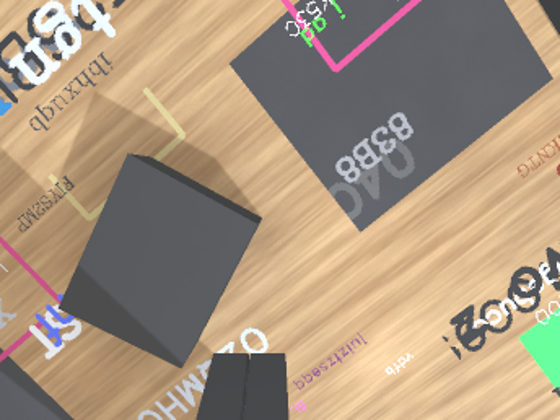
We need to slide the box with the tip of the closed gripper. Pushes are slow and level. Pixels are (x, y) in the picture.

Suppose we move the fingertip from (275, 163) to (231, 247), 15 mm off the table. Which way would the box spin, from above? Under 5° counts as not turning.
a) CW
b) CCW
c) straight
a
